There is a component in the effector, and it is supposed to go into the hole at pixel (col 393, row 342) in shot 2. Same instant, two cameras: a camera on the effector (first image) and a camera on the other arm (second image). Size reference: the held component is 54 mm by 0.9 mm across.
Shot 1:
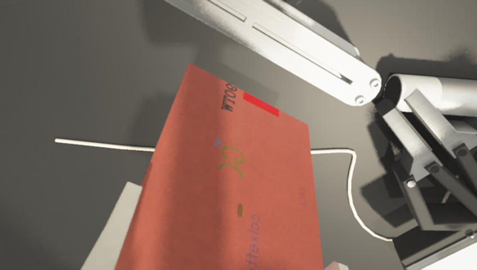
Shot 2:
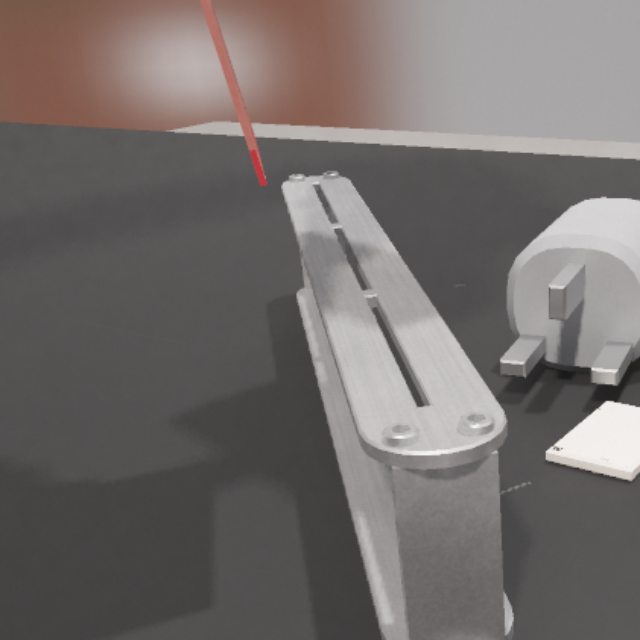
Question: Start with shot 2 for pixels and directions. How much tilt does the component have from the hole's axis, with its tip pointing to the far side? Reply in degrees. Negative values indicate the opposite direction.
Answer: 1

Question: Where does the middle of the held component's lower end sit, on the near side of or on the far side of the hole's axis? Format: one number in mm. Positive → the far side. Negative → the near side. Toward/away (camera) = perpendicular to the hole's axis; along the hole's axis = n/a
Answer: 17.8

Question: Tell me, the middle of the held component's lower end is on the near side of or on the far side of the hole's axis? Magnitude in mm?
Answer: 17.8 mm to the far side

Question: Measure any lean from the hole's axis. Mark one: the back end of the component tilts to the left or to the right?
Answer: left

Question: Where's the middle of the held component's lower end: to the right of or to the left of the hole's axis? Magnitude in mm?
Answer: 18.8 mm left

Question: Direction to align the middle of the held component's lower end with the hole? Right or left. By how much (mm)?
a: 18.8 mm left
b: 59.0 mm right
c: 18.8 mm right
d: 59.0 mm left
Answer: c
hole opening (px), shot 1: (305, 55)
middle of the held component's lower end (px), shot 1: (251, 96)
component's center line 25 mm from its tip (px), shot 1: (247, 139)
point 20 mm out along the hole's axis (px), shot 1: (313, 73)
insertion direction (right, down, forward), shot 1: [0.00, -0.56, 0.83]
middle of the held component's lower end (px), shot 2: (257, 157)
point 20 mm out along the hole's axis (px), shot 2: (382, 224)
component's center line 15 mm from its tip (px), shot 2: (227, 63)
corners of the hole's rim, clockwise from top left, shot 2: (365, 296), (375, 295), (430, 403), (417, 405)
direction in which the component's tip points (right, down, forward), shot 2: [0.20, 0.85, 0.49]
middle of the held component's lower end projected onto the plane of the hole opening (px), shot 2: (281, 319)
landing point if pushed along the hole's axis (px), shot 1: (249, 67)

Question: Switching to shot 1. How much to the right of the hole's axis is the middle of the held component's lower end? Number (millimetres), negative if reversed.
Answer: -25.8

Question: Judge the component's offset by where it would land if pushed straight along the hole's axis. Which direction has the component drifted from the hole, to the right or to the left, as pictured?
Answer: It has drifted to the left.

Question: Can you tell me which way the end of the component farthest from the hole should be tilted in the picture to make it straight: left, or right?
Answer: Right
